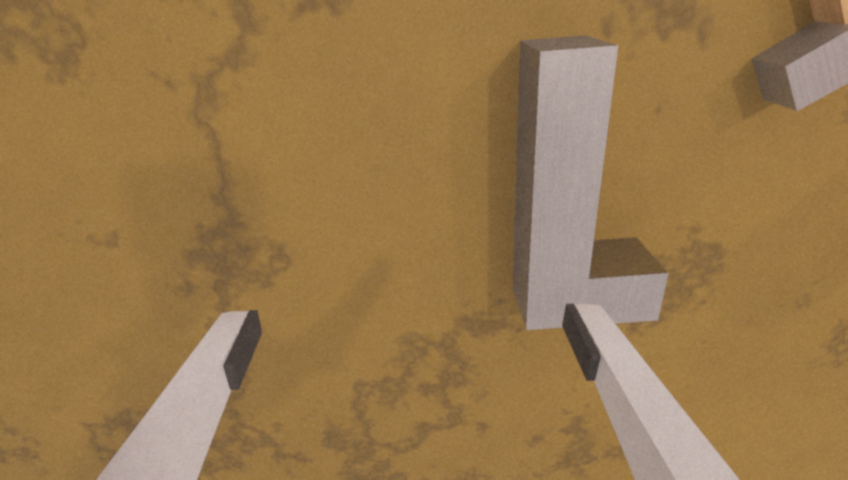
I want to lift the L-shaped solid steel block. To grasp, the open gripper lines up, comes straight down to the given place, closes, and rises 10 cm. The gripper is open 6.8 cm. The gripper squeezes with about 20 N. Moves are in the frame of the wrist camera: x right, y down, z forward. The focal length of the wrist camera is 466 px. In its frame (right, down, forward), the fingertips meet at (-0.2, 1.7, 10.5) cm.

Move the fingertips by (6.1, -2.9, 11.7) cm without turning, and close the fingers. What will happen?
It's held firmly, and lifts cleanly.

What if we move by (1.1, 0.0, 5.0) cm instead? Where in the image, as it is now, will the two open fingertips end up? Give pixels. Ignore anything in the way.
(348, 294) and (552, 290)

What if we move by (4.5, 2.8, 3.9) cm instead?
(451, 390) and (669, 385)

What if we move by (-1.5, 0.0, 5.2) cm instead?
(269, 293) and (472, 289)

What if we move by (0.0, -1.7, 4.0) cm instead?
(305, 243) and (525, 239)
